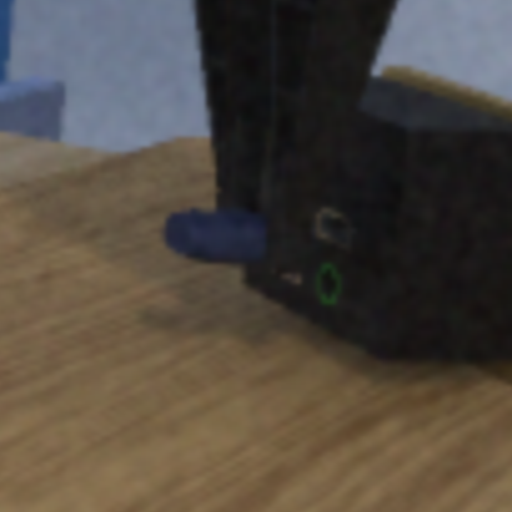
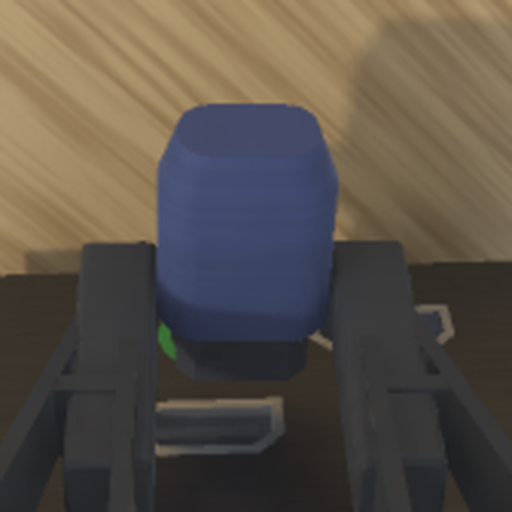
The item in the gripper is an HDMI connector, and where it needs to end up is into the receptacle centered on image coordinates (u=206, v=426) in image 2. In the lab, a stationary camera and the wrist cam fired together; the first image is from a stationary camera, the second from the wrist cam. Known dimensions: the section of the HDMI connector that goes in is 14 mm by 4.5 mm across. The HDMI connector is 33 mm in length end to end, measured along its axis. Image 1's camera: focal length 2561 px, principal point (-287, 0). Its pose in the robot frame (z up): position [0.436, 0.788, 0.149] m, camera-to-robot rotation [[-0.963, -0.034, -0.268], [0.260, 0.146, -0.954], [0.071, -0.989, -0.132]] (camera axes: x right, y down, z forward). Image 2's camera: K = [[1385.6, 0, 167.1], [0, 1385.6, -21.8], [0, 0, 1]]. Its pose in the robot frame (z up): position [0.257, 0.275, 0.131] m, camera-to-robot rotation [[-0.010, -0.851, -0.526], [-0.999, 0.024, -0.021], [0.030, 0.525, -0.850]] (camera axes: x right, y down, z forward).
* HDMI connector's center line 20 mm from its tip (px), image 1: (227, 237)
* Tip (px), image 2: (240, 365)
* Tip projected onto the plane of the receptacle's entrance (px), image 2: (239, 395)

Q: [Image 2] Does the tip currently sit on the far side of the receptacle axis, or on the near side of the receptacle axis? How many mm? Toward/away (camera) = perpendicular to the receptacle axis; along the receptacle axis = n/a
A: Far side, 4.4 mm
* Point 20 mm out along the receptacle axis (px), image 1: (255, 226)
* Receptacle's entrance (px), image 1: (334, 227)
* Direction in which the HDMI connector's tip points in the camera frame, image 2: [0.00, 0.83, 0.55]
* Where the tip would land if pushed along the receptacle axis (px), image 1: (324, 241)

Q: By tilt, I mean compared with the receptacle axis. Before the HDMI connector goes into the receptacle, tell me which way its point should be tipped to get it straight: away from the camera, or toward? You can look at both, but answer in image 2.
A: Toward

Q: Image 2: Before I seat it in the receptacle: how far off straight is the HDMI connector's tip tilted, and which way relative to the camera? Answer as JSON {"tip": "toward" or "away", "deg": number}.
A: {"tip": "away", "deg": 2}
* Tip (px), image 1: (306, 241)

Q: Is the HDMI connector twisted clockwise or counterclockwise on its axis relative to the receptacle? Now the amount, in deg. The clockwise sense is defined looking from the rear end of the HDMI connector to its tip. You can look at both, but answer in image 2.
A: Clockwise, 2 deg

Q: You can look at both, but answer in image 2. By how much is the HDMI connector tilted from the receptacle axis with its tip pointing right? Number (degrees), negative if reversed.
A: 0
